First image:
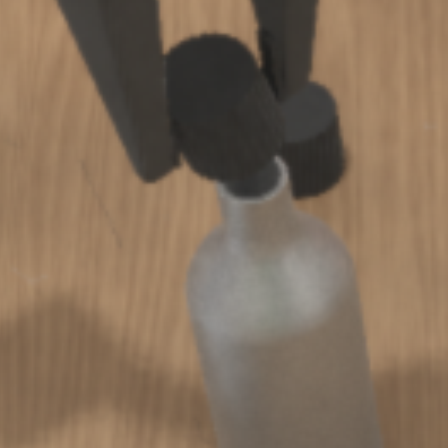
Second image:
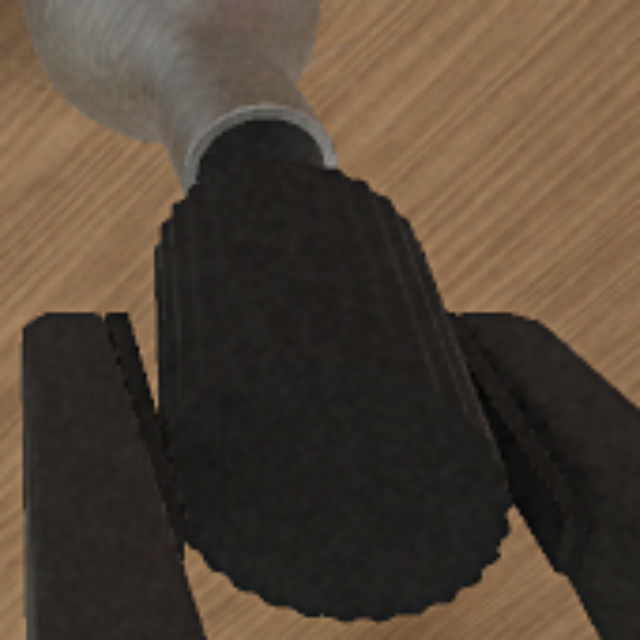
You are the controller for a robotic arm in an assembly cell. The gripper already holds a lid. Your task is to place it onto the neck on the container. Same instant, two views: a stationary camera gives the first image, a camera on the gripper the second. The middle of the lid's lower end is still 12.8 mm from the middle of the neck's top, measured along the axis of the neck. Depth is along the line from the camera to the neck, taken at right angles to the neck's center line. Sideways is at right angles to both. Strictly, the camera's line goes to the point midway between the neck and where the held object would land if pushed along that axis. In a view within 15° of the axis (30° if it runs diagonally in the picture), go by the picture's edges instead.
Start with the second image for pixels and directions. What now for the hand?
Swing the lid's back end 10.8° right and 5.8° away from the camera, pivoting on its leading end. Move the lid 2 mm right and 1 mm away from the camera. Then slide it straight on.
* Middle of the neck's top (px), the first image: [251, 176]
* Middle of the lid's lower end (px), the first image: [234, 137]
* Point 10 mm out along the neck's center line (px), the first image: [244, 141]
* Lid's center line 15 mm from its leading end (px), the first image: [211, 93]
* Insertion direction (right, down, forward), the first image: [0.03, 0.65, 0.76]
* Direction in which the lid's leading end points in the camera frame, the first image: [0.19, 0.53, 0.83]
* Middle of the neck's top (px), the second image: [260, 174]
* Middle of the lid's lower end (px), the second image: [287, 271]
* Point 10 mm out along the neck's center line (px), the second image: [300, 248]
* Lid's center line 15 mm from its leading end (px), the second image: [316, 424]
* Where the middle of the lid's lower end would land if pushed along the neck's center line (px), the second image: [238, 173]
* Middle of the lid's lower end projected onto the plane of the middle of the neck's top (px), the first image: [242, 181]

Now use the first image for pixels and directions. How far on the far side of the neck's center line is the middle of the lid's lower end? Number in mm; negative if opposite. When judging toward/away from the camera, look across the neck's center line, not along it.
-1

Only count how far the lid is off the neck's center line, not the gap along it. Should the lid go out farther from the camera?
Yes
